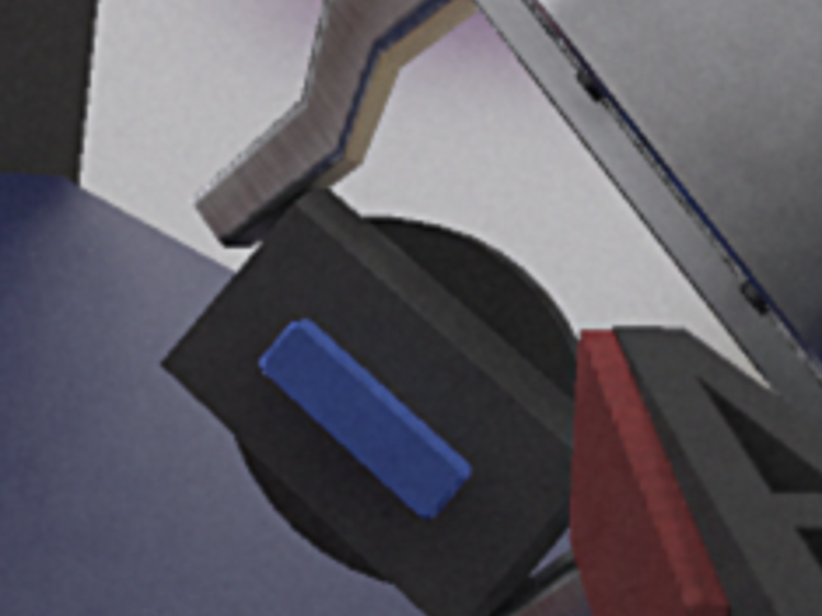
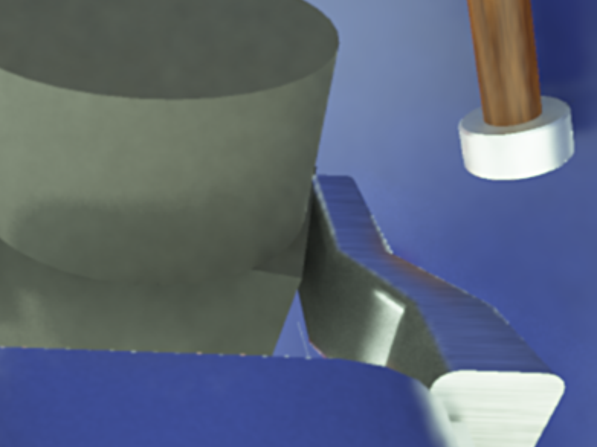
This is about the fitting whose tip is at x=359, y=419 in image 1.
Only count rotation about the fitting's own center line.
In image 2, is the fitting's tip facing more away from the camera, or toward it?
away

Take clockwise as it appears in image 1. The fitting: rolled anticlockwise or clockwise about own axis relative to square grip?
anticlockwise
